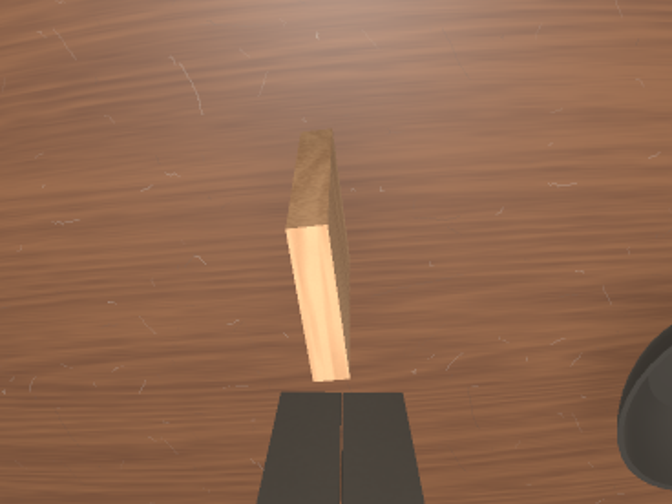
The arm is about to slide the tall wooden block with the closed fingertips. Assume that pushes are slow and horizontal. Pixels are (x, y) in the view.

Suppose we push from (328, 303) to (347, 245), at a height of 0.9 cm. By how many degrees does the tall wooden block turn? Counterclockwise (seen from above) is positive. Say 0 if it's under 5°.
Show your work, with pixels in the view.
In the view, it goes mostly up.
The center of mass is at (323, 245). Projected to the push's height, it's at (325, 207).
The push's line passes right of the center of mass.
Pushing up, right of the center of mass, turns it counterclockwise.
Answer: 8
